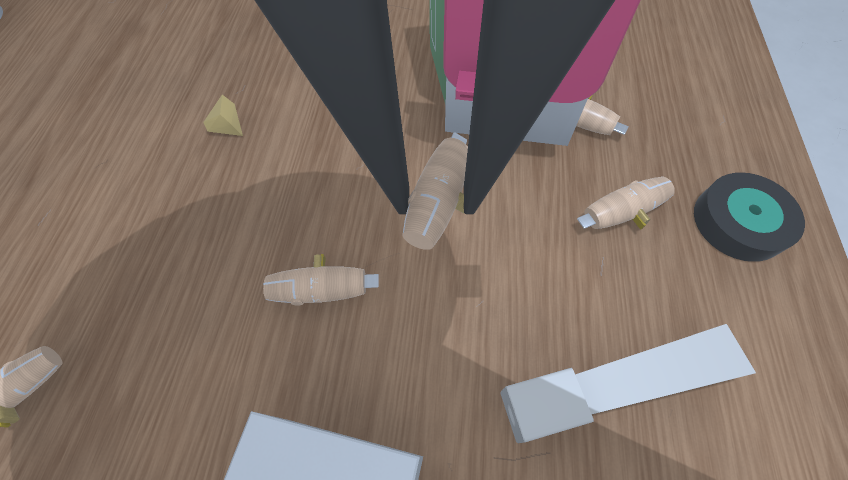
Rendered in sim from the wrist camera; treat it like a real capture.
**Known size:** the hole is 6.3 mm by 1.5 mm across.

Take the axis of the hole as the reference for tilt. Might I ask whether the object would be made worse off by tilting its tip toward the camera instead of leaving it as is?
No
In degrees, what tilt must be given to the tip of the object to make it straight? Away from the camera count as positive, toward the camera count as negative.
-3°
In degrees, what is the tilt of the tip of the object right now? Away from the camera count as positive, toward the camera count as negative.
+3°
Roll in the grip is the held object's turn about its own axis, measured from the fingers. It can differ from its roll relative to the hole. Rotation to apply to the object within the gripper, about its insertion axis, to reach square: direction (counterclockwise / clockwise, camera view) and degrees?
counterclockwise, 26°
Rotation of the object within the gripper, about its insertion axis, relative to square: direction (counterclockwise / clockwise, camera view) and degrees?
clockwise, 26°
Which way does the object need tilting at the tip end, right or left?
Left
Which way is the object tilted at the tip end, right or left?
Right
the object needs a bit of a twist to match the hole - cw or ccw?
ccw
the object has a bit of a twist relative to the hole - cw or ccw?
cw
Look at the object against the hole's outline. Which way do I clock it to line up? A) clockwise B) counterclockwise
B
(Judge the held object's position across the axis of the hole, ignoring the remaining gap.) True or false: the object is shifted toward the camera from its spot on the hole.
True
